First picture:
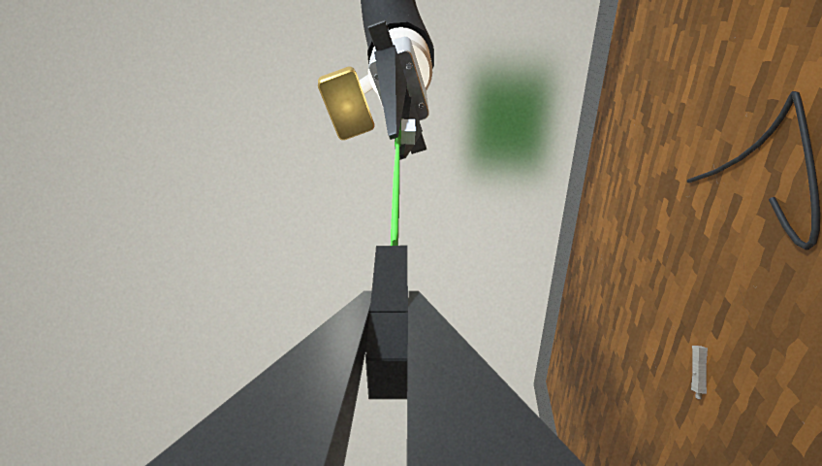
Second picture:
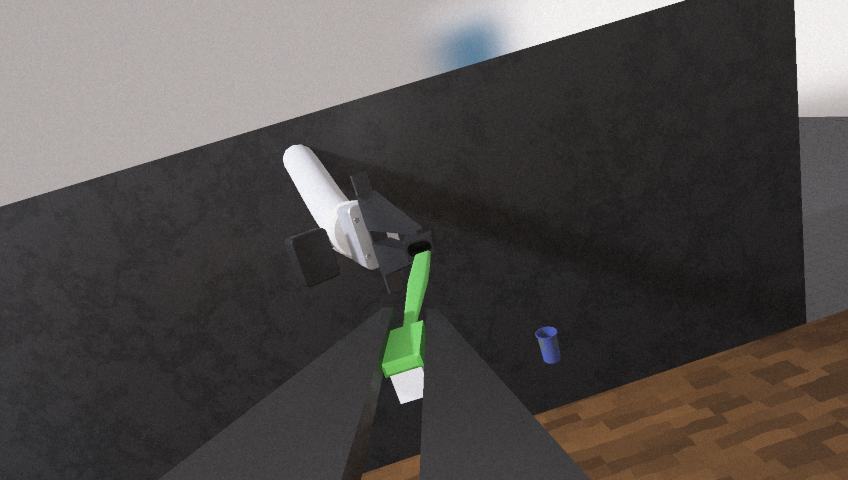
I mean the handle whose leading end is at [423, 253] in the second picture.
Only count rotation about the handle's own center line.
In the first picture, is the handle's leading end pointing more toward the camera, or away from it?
toward
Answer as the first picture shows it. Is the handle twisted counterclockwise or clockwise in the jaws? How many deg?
clockwise, 21 deg
